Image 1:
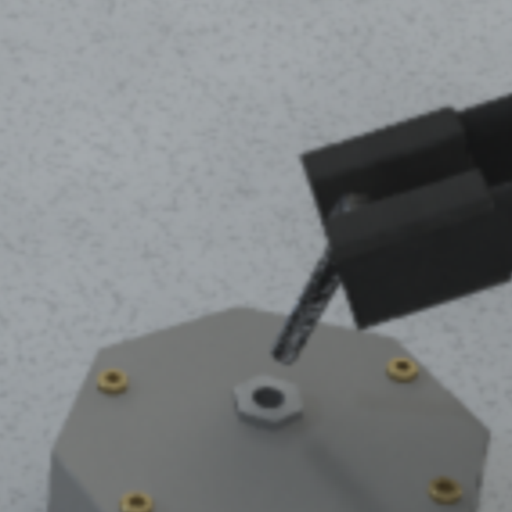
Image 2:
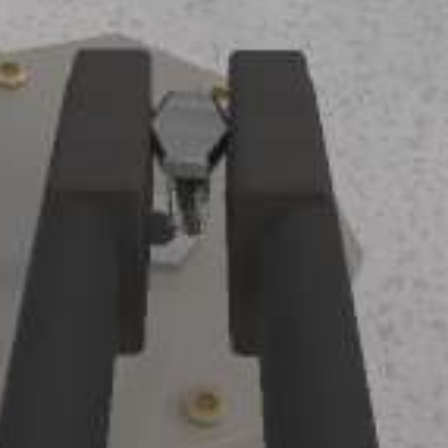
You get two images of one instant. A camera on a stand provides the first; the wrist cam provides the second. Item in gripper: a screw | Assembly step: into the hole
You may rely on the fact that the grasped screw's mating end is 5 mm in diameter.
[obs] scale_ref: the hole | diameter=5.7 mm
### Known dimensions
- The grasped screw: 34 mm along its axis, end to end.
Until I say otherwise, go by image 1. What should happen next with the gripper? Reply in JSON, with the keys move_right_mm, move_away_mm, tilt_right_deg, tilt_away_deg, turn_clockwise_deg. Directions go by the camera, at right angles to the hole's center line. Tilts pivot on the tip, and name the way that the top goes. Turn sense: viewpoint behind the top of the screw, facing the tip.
{"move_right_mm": -1.5, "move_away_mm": -4.1, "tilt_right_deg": -19, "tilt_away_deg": 1, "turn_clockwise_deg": 0}
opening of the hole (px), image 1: x=268, y=397
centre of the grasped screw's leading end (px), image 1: x=281, y=355
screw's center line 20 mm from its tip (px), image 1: x=330, y=270
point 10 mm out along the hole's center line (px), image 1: x=273, y=350
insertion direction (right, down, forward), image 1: [-0.07, 0.87, 0.48]
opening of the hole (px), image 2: x=157, y=227
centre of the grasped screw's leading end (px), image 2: x=188, y=221
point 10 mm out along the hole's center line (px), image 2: x=164, y=185
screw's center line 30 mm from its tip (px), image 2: x=188, y=139
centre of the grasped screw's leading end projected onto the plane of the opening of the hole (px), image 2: x=182, y=245
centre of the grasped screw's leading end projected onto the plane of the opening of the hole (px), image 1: x=278, y=383
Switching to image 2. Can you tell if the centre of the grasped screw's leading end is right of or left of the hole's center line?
right
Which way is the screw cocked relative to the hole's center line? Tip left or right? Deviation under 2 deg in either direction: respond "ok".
right
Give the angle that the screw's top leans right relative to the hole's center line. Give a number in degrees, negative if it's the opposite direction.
-4
